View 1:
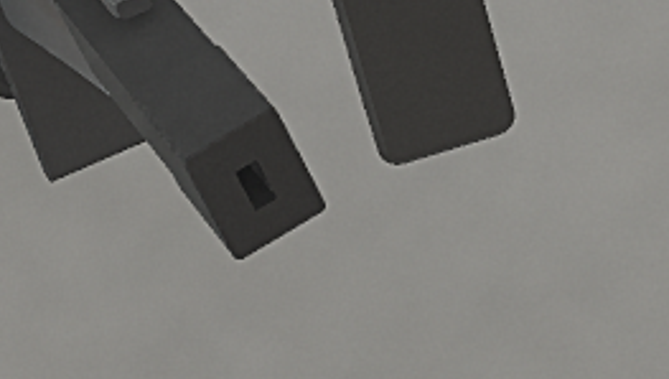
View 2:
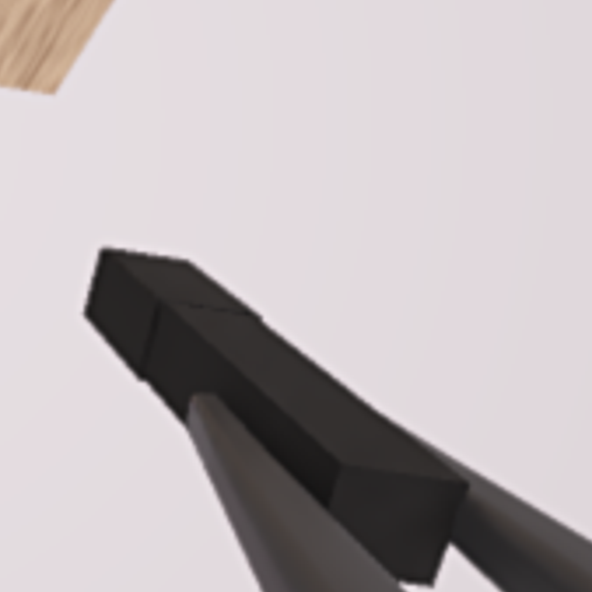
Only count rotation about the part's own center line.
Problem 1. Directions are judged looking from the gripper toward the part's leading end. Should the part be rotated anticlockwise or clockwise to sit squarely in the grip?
Anticlockwise
